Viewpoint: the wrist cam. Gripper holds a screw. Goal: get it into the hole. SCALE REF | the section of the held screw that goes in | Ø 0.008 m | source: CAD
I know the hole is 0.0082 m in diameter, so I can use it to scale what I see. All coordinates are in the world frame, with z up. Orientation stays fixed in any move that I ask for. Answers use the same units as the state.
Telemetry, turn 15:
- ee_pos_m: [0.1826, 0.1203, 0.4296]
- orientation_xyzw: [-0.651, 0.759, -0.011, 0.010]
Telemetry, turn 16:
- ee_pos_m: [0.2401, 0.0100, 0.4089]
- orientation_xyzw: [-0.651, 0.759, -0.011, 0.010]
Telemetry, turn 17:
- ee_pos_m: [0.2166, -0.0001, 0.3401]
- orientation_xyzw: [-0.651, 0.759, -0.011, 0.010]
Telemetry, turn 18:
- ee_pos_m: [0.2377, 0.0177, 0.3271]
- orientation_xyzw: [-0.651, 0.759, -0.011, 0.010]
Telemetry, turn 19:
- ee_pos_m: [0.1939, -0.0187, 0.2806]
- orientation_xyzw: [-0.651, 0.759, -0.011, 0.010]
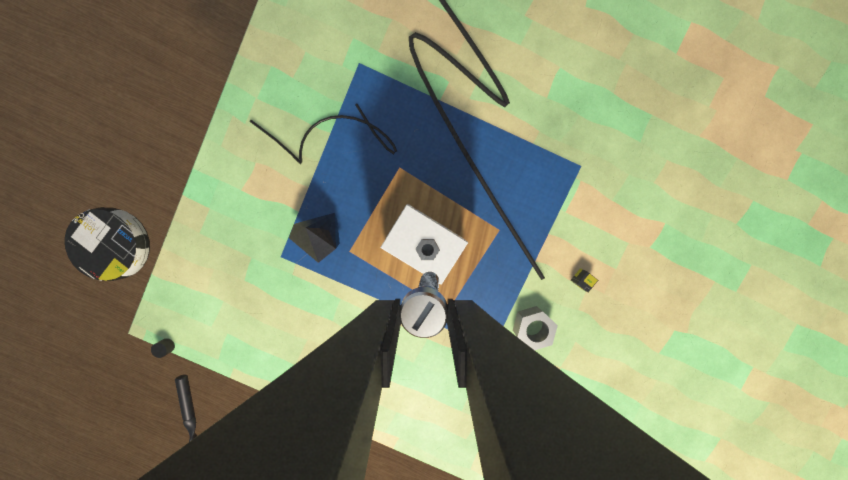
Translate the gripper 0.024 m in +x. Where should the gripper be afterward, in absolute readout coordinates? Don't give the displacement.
[0.2179, -0.0187, 0.2806]
